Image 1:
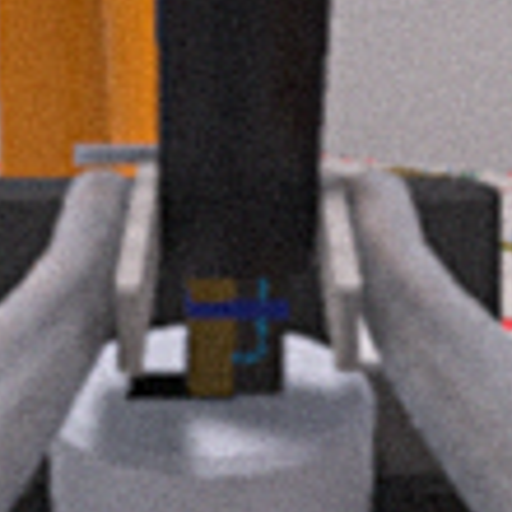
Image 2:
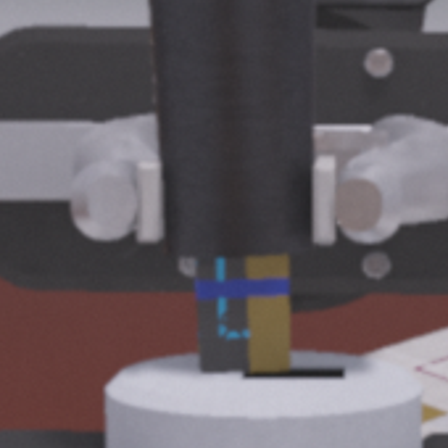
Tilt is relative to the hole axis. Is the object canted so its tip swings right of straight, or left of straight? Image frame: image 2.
Right
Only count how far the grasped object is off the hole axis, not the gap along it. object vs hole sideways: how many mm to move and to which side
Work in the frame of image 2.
5.0 mm, right
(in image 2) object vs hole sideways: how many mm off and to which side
5.0 mm, left
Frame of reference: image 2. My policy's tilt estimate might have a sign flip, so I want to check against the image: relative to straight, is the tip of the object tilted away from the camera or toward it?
The tip is tilted away from the camera.
